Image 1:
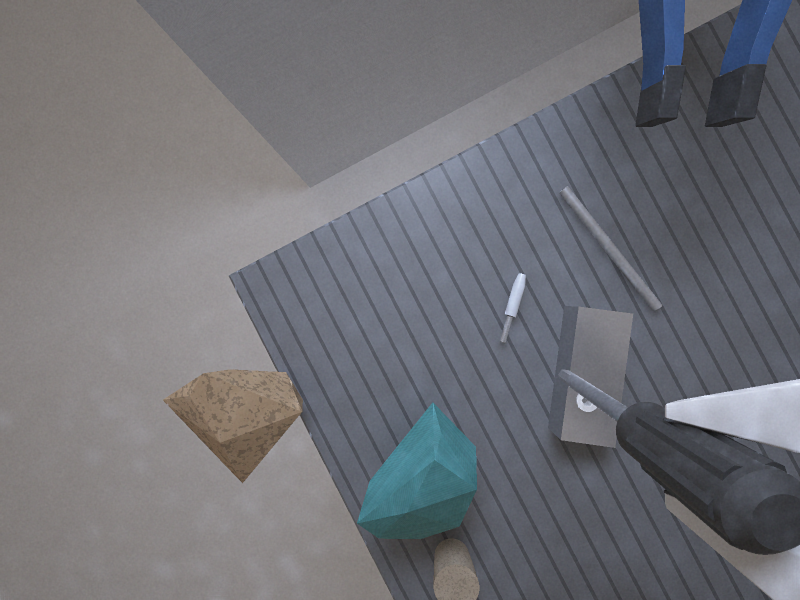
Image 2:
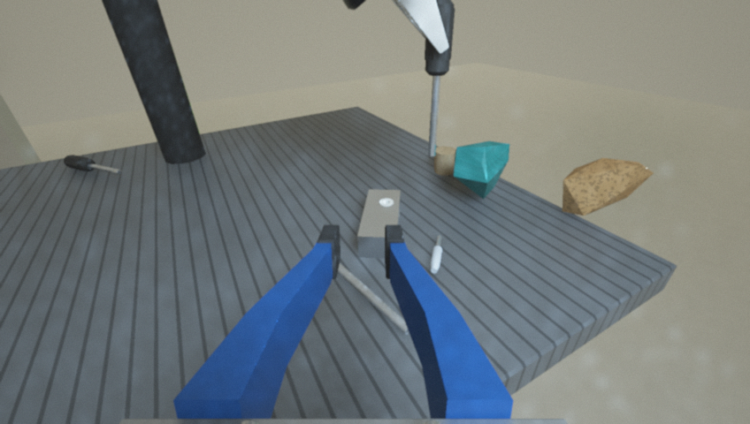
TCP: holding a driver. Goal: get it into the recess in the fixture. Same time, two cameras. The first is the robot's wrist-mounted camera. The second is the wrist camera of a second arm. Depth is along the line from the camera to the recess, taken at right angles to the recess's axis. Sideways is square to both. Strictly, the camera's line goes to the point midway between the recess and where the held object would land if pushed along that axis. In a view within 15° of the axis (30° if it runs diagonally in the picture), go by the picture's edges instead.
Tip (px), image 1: (564, 375)
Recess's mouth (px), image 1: (588, 401)
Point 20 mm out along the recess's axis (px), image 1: (604, 410)
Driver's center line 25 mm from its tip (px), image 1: (588, 391)
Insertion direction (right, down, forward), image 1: [0.04, 0.00, 1.00]
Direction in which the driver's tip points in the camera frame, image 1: [0.05, -0.06, 1.00]
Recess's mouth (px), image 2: (386, 201)
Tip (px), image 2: (431, 155)
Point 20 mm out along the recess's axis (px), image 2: (386, 182)
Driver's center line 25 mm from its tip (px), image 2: (433, 123)
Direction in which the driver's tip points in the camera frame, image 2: [0.02, 0.88, 0.48]
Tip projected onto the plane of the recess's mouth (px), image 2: (427, 215)
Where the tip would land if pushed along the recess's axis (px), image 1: (527, 356)
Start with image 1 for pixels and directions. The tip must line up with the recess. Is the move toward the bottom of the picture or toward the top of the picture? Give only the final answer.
Down
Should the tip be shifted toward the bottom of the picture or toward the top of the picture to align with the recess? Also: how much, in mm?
5.8 mm down
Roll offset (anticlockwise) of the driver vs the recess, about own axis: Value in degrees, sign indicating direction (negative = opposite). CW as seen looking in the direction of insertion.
8
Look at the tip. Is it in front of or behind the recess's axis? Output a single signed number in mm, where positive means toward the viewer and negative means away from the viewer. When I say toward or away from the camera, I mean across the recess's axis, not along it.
43.0
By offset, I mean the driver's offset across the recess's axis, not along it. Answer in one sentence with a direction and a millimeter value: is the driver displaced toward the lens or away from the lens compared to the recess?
It is displaced 43.0 mm toward the lens.
